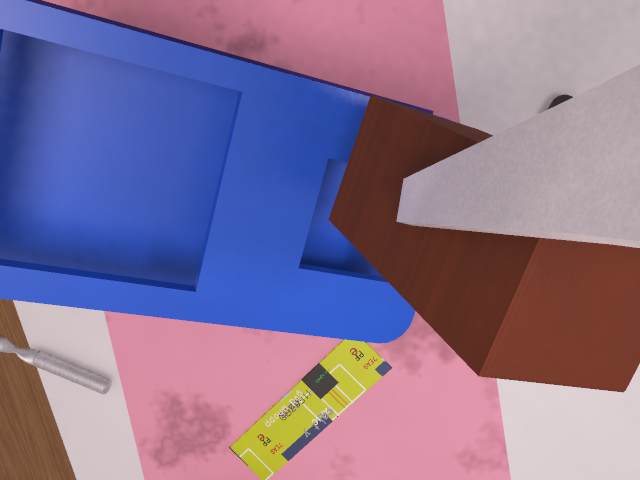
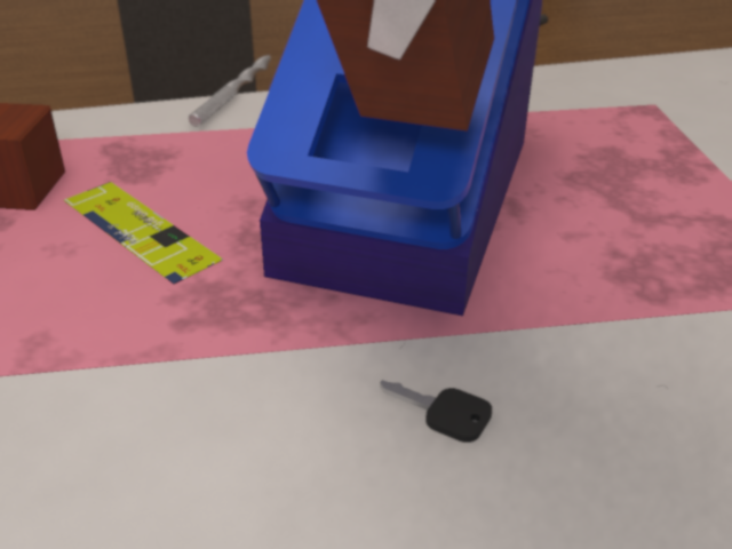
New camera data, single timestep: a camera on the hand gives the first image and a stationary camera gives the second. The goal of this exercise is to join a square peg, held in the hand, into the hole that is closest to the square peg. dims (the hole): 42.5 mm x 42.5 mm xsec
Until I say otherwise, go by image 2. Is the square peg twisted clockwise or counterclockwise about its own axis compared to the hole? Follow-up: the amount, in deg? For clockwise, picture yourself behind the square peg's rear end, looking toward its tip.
clockwise, 2.0°
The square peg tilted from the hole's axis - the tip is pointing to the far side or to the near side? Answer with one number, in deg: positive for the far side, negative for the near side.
+1.4
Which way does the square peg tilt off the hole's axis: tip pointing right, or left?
right
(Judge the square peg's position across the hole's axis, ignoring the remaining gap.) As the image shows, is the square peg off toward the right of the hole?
Yes
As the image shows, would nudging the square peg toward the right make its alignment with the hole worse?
Yes
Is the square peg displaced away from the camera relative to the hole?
No
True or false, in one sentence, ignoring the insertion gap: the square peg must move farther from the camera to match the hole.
True, it must move farther from the camera.
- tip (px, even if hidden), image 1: (402, 172)
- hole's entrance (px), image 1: (365, 224)
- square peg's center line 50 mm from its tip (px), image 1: (486, 227)
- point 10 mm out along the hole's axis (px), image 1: (374, 232)
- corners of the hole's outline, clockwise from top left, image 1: (328, 158), (430, 181), (398, 284), (298, 268)
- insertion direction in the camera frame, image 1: [-0.31, -0.31, 0.90]
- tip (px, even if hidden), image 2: (428, 79)
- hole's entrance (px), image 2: (370, 120)
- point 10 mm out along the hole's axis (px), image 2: (367, 105)
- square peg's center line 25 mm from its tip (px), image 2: (417, 36)
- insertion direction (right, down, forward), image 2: [0.14, 0.43, 0.89]
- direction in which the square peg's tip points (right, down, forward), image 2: [0.21, 0.40, 0.89]
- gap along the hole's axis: 26.2 mm
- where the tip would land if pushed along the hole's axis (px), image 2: (433, 120)
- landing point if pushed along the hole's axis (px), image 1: (373, 157)
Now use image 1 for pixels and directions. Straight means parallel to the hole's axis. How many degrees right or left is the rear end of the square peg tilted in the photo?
1.9° right.
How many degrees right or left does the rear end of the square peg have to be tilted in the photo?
1.9° left.
